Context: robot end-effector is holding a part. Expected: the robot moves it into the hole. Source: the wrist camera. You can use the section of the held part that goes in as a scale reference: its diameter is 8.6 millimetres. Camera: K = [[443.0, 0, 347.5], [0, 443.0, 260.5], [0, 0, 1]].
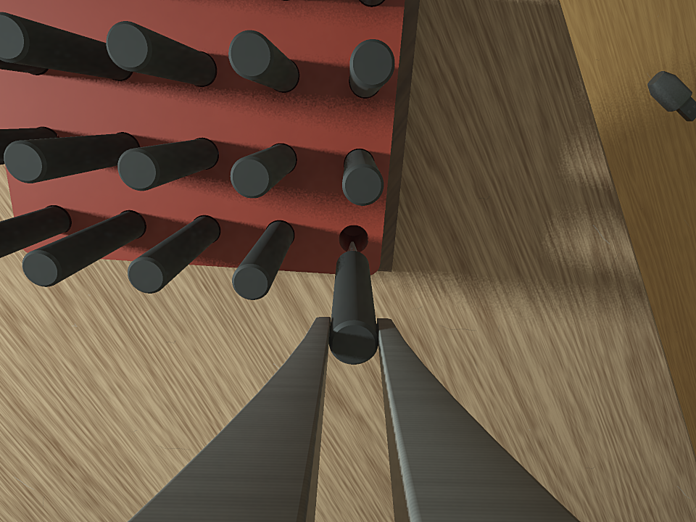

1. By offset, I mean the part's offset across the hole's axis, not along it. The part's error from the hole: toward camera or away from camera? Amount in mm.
Away from camera, 1.4 mm.
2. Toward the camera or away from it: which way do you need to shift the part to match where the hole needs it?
Toward
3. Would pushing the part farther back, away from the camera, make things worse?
Yes
